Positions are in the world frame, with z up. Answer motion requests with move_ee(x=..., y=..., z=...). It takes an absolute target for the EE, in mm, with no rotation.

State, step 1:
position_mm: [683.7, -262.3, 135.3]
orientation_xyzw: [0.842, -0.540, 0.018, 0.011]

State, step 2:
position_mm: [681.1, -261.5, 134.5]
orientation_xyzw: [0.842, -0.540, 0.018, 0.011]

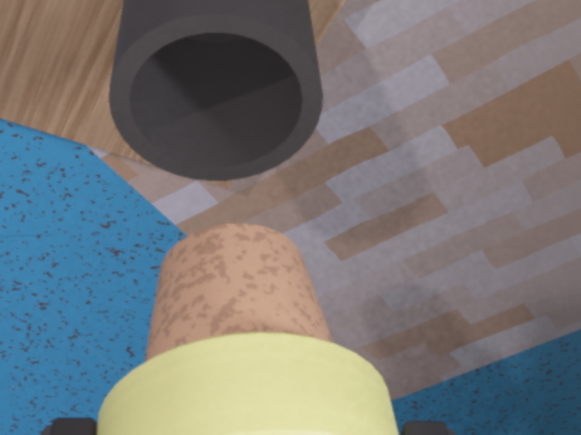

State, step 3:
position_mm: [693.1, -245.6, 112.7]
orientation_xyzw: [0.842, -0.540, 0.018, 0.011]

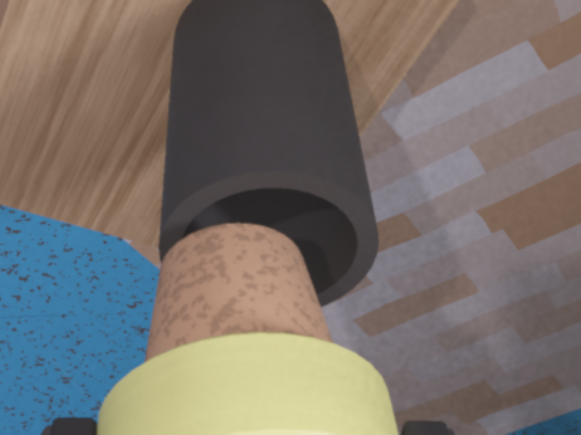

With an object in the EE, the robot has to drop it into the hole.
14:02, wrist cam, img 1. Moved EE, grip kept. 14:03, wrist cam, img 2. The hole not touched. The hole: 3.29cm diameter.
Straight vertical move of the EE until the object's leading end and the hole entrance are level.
move_ee(x=693.1, y=-245.6, z=109.8)
